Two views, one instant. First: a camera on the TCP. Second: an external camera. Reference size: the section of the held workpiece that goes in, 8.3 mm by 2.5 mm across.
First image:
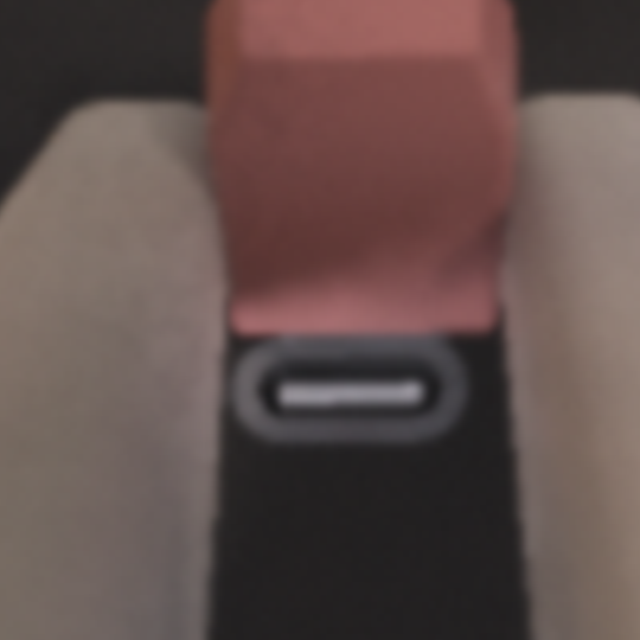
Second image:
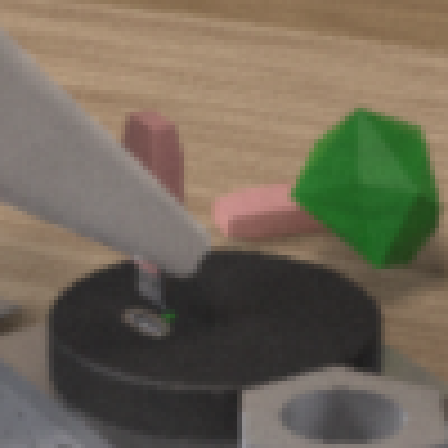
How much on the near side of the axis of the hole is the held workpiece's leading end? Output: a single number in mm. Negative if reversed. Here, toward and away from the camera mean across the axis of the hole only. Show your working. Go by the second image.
The second image: lower end at (154, 297), hole at (146, 322)
The first image: lower end at (365, 327), hole at (350, 388)
Let g be the gap along the axis, d the offset away from the second image's camera, and s the offset to the right in the second image
s ≈ 1.5 mm
In the second image it looks 4.3 mm out along the axis: 0.91 g + 0.42 d = 4.3
In the first image it looks 0.8 mm across the axis (right is positive): -0.86 d + 0.51 s = 0.8
Solving: g = 4.7 mm, d = 0.0 mm
Answer: 0.0
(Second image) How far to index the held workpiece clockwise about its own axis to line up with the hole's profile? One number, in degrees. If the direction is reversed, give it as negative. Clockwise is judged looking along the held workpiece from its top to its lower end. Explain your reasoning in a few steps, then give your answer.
Across its lower end, its midline runs from (148, 299) to (160, 296)
Matched to the hole, that would run from (148, 299) to (160, 296)
So it's rolled about 0°
Answer: 0
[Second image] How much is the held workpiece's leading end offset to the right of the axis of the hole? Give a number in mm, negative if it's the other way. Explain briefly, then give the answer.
Lower end at (154, 297), hole at (146, 322)
Gap along the axis ≈ 4.8 mm
Pushed straight in, it lands at (154, 322)
Its miss has a component of 8.4 px right
Scale that way ≈ 5.75 px/mm
Offset = 8.4 / 5.75 = 1.5 mm
Answer: 1.5
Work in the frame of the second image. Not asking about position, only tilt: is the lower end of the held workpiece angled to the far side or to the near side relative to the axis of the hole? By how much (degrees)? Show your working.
If it were straight, the held workpiece would be seen about 66° from end-on
It's seen about 66° from end-on
Its top leans 66 - 66 = 0°
Answer: 0°
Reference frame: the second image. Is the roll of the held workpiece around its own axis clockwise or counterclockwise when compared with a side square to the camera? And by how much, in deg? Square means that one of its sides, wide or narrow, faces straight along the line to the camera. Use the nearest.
Hard to tell from this view: probably between 11° counterclockwise and 54° counterclockwise. I'd look again from closer, or from another side.
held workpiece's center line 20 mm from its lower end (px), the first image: (362, 150)
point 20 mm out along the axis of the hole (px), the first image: (345, 224)
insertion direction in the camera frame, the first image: [-0.02, 0.41, 0.91]
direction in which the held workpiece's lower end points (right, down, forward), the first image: [-0.02, 0.41, 0.91]
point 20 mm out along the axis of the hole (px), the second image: (144, 217)
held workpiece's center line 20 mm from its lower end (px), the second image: (153, 191)
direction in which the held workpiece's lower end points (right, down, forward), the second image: [0.05, 0.93, 0.35]
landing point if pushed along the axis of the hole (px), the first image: (365, 363)
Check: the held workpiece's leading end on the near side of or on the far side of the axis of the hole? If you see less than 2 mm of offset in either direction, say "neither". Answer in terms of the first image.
neither
